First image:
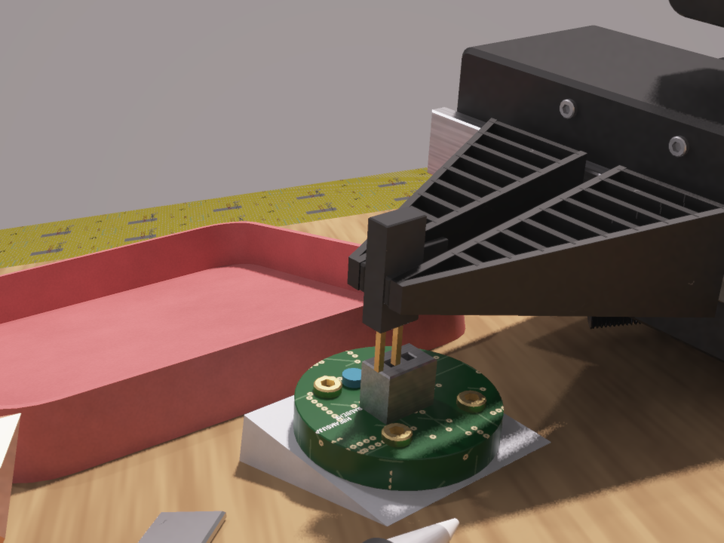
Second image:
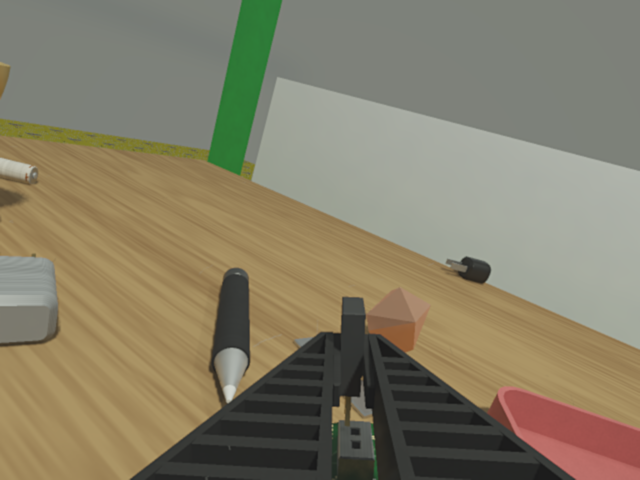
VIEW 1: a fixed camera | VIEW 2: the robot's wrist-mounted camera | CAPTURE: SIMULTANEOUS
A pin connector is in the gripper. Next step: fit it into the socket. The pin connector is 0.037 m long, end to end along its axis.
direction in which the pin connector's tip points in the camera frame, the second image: [-0.03, 0.96, 0.28]
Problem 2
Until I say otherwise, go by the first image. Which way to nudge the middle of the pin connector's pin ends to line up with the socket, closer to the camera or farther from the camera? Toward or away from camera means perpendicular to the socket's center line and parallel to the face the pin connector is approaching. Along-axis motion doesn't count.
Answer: farther
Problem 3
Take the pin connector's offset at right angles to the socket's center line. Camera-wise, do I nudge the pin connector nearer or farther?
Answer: farther
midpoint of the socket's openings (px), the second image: (355, 437)
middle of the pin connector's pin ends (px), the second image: (346, 418)
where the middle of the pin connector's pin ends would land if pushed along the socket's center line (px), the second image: (346, 422)
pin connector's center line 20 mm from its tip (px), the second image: (350, 359)
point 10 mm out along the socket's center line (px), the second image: (357, 408)
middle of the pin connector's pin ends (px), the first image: (387, 366)
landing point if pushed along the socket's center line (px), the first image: (386, 372)
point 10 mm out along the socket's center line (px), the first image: (402, 321)
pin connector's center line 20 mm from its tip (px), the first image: (392, 287)
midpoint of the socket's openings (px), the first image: (399, 359)
